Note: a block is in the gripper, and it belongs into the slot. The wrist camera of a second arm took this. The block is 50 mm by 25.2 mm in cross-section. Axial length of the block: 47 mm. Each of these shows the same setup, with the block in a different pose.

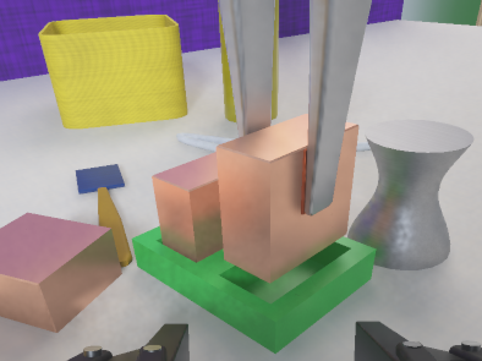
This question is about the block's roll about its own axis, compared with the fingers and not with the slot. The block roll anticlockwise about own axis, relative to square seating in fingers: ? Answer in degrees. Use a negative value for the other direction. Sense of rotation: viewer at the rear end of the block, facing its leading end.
0

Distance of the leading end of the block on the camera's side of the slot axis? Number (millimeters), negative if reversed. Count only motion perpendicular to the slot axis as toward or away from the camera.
0

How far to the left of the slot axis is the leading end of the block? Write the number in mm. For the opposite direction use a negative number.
0

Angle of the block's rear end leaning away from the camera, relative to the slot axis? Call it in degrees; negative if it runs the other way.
0
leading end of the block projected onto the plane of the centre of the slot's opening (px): (287, 261)

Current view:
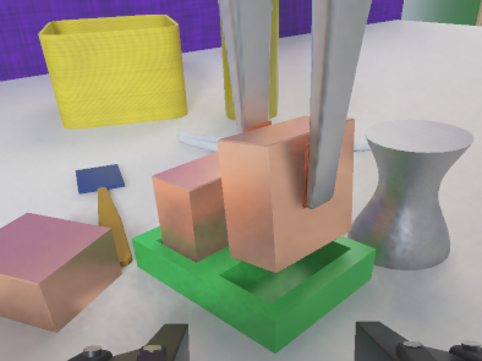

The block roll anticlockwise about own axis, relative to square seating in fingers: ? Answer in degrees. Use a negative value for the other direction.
0

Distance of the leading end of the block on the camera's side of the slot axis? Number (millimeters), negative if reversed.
-3

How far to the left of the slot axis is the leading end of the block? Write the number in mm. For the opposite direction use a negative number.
-2

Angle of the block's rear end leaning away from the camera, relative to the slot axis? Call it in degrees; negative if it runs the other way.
+7
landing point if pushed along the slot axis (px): (292, 258)

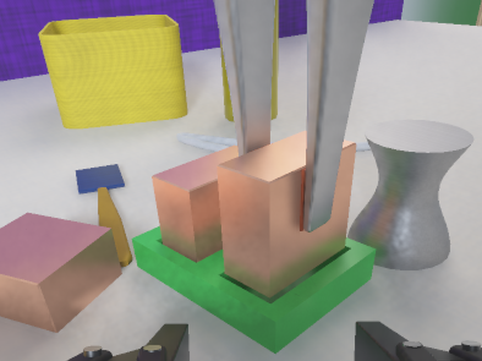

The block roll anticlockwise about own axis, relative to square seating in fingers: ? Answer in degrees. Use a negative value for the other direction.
0

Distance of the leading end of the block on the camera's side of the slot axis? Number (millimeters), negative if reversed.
0

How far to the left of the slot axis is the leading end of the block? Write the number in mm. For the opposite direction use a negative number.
0

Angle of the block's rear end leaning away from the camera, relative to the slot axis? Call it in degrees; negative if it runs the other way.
0
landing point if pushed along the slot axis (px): (286, 261)

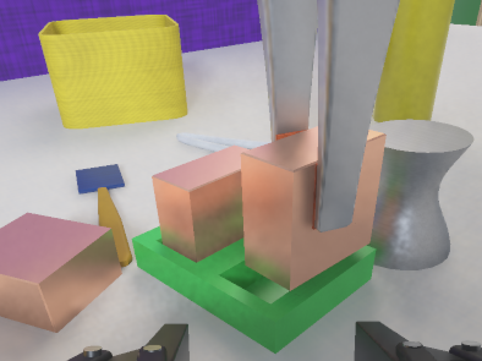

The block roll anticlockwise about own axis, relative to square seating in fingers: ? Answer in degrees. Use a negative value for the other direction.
+22

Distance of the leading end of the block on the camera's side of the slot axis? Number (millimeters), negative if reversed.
+1

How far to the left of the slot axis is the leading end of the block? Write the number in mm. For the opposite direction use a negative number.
-9

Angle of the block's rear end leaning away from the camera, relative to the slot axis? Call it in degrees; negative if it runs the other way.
0
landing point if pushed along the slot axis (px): (308, 263)

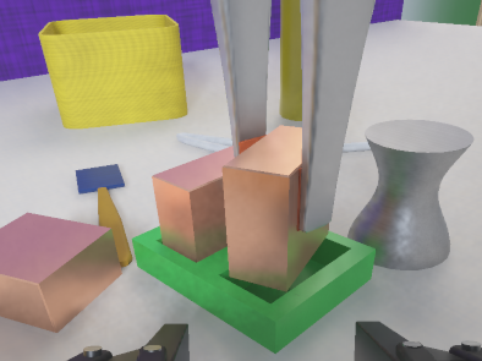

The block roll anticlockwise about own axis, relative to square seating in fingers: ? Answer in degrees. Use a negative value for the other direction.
+28

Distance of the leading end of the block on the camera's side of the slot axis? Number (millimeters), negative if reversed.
-4

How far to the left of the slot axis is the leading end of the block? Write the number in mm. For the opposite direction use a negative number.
+2

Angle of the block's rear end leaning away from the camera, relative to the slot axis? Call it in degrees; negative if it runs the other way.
0
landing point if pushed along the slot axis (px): (282, 256)

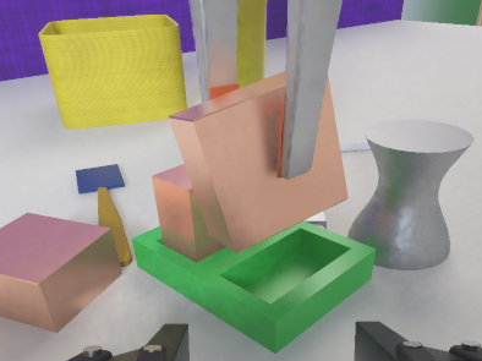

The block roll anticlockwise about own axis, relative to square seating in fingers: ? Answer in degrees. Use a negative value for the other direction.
-17

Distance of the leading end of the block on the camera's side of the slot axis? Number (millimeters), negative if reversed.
+5

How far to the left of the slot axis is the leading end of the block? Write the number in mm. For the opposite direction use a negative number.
+4

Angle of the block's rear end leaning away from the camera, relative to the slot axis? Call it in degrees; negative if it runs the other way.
+3
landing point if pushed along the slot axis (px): (277, 268)

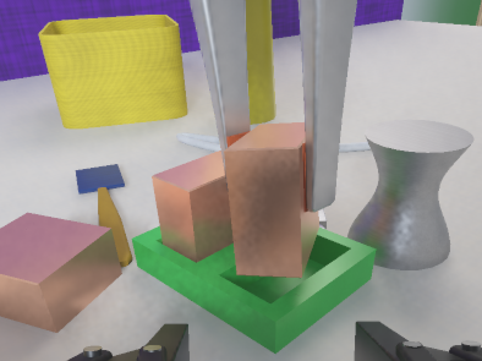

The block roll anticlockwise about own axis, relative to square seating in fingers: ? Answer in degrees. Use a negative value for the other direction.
+30

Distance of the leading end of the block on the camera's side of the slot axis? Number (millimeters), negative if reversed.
+1

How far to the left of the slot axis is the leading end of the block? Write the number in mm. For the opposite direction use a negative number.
+2

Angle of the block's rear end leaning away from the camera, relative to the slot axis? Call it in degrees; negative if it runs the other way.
+8
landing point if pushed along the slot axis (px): (281, 262)

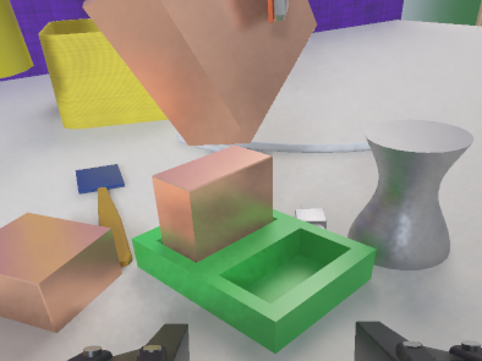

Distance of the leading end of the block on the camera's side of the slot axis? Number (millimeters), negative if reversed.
+10

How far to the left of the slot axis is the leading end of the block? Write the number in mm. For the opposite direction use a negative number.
+13

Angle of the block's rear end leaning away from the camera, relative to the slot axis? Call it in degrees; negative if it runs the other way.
-20
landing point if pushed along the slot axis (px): (257, 274)
